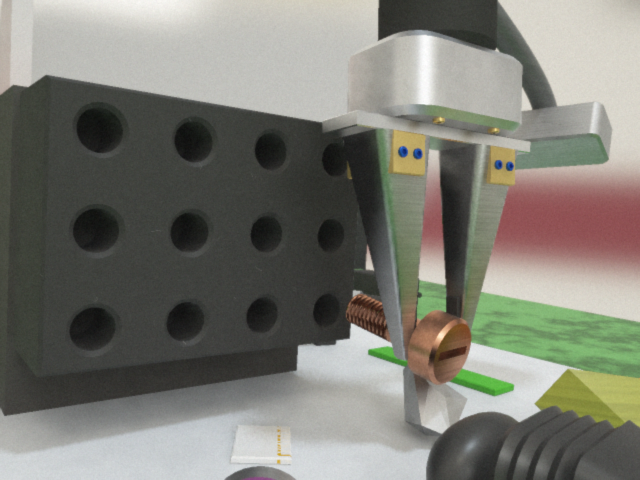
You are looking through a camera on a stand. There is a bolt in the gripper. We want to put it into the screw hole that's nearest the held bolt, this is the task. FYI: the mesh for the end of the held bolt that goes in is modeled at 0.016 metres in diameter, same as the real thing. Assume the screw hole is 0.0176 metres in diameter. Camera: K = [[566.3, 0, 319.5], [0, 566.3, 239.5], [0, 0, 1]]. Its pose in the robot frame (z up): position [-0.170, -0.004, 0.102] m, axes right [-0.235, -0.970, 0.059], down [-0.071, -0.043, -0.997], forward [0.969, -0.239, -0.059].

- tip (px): x=356, y=308
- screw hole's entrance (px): x=328, y=311
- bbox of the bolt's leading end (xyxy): [345, 294, 366, 322]
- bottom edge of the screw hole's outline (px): x=324, y=327
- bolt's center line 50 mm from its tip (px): x=437, y=346
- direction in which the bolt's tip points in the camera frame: [-0.67, -0.25, 0.70]

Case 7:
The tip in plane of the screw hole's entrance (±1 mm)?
no
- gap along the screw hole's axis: 16.7 mm
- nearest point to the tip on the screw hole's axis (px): x=349, y=317
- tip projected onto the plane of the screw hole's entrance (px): x=335, y=302

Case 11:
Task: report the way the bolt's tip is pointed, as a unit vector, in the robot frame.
[0.85, 0.50, 0.17]

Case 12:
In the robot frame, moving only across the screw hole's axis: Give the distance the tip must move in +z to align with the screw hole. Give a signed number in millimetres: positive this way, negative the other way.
-4.2

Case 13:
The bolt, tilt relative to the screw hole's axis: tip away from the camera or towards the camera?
towards

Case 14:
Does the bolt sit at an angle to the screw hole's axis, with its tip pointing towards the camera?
yes

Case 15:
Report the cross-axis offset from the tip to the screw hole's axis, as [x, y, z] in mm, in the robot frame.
[-1.6, 3.6, -4.2]

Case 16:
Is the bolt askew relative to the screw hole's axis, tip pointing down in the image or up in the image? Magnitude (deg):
up, 7°

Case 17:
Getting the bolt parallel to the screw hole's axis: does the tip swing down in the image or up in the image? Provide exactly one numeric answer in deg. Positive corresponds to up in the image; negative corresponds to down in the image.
-7

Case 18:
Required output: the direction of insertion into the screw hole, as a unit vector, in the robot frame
[0.92, 0.40, 0.00]

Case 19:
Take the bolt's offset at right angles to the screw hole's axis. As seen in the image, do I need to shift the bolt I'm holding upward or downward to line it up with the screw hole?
downward

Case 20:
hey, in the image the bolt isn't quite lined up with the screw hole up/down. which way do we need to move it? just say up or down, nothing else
down

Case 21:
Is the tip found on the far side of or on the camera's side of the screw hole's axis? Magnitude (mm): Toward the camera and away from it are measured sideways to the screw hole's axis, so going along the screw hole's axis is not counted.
far side, 2.7 mm

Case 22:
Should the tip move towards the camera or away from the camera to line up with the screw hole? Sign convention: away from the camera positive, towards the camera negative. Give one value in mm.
-2.7
